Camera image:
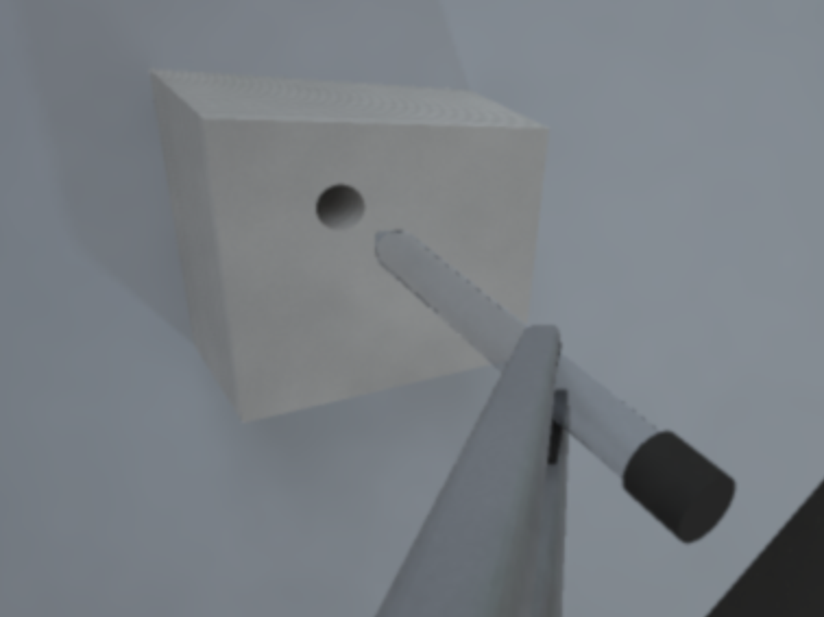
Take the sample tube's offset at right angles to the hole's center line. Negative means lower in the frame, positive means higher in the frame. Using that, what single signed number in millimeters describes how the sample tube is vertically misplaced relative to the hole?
+9.1 mm
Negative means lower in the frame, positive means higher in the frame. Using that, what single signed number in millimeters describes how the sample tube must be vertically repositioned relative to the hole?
-9.1 mm
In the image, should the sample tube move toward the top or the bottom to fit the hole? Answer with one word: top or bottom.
bottom
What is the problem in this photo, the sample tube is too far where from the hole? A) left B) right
A
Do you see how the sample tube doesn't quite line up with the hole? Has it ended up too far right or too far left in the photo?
It's ended up too far left.
